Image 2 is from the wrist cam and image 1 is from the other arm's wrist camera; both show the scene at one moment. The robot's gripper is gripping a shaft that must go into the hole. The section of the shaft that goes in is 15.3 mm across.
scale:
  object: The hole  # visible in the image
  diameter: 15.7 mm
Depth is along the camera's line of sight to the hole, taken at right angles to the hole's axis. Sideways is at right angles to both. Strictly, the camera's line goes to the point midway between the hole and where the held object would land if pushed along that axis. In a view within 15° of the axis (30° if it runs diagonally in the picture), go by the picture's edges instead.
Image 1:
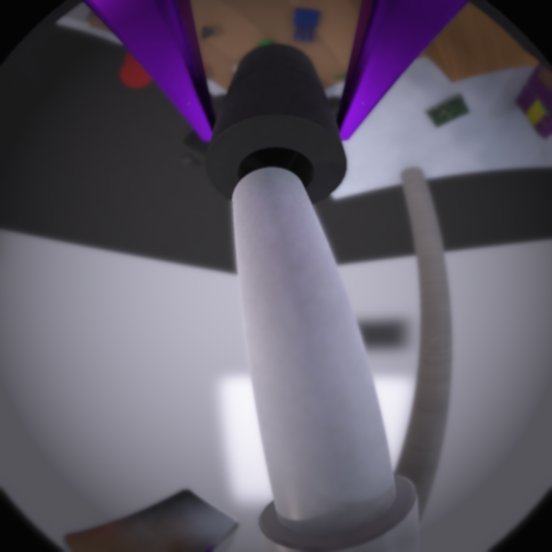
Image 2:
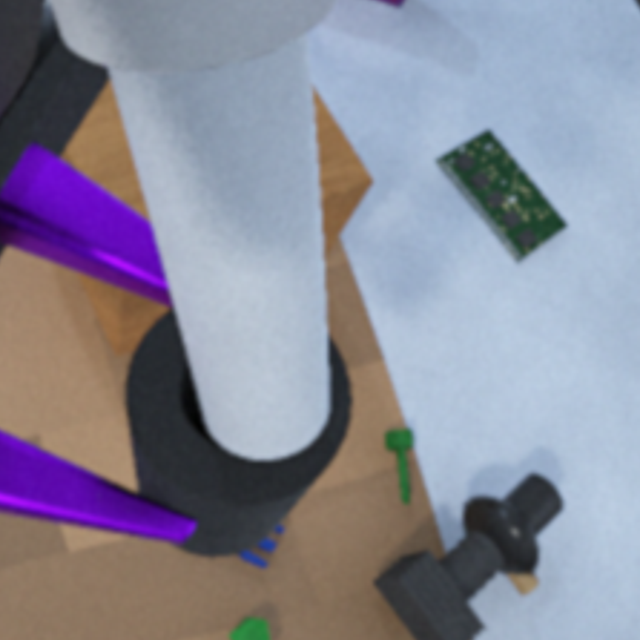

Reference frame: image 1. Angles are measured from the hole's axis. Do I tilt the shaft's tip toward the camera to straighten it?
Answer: Yes.
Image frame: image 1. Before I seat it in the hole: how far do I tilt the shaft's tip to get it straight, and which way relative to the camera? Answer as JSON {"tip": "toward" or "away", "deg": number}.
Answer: {"tip": "toward", "deg": 17}
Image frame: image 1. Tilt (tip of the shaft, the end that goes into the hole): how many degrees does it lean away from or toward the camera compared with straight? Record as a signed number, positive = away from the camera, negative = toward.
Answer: 17°
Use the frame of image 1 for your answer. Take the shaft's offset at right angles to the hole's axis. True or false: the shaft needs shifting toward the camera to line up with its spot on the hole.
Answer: True
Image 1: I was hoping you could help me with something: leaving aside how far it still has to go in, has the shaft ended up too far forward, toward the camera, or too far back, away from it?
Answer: back
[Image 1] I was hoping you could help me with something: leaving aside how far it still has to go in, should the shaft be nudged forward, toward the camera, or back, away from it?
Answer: forward
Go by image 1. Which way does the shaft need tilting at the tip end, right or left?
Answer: Right
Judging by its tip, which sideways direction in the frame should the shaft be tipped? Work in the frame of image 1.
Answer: Right
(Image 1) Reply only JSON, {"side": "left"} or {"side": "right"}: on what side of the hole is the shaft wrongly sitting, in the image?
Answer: {"side": "left"}
